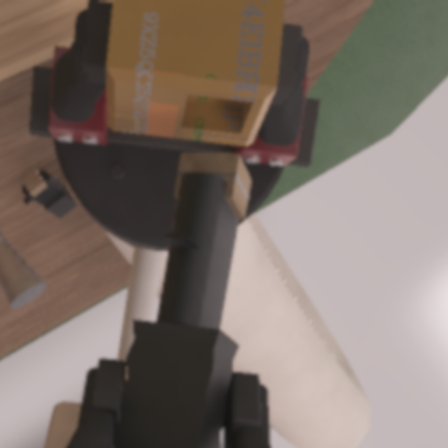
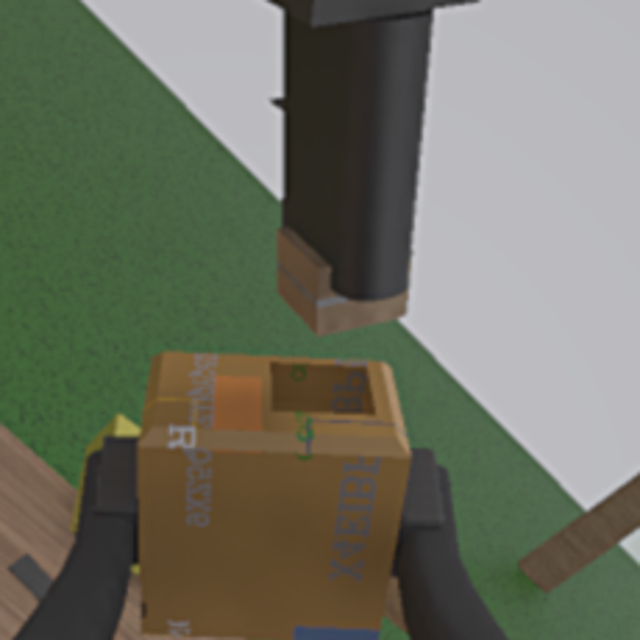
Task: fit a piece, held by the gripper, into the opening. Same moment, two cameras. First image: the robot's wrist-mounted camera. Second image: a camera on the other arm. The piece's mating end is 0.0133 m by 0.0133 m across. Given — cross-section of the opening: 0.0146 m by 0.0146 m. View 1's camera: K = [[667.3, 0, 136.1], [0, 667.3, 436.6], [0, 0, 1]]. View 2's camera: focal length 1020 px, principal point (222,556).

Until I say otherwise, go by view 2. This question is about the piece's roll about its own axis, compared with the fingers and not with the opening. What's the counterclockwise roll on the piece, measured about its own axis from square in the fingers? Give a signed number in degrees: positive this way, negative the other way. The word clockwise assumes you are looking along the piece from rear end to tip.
20
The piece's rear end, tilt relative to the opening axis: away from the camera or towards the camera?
towards
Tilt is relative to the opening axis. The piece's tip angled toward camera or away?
away
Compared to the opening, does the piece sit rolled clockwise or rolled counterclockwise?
counterclockwise
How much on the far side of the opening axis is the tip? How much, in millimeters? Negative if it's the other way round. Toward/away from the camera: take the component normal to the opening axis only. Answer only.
1.4
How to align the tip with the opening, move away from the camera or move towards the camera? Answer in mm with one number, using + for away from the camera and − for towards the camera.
-1.4
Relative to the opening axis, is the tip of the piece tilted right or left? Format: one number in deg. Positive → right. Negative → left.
4
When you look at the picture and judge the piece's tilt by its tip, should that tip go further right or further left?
The tip should go further left.
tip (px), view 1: (217,165)
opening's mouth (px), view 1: (215,115)
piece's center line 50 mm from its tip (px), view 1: (179,381)
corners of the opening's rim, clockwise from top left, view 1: (187,94), (253,102), (240,134), (180,127)
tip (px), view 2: (340,306)
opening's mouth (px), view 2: (321,387)
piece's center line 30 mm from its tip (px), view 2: (351,74)
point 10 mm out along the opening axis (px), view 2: (328,323)
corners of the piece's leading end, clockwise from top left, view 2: (279,296), (360,278), (403,317), (317,336)
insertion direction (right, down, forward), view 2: [-0.04, 0.78, 0.62]
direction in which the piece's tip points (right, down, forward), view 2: [0.03, 0.75, 0.66]
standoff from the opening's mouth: 12.0 mm
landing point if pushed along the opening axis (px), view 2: (331,384)
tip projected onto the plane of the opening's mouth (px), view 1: (222,113)
